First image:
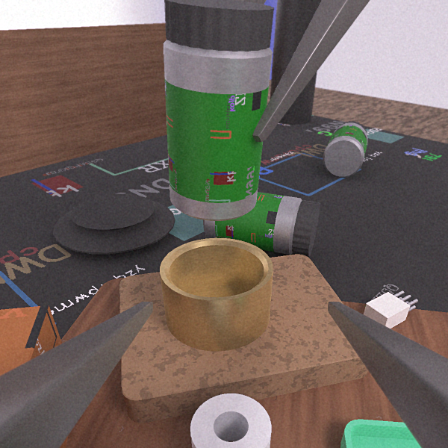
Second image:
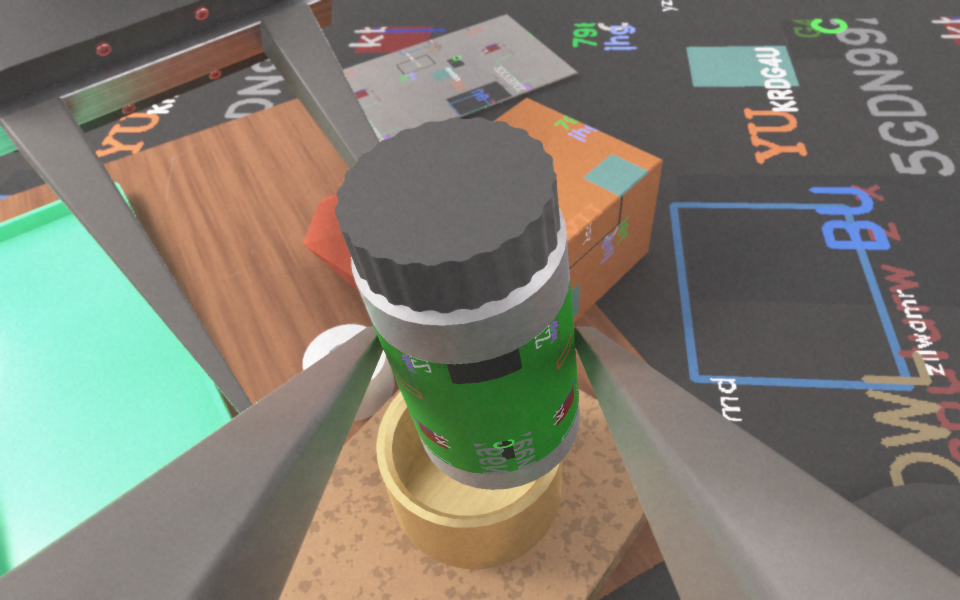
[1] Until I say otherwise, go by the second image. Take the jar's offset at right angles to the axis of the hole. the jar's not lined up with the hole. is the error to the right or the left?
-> to the right
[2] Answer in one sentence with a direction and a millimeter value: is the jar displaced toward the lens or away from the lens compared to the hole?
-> It is displaced 11.8 mm toward the lens.
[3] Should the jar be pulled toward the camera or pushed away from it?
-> pushed
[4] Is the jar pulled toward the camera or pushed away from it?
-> pulled
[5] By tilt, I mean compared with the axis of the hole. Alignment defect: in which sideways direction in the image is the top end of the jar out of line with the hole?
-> Left
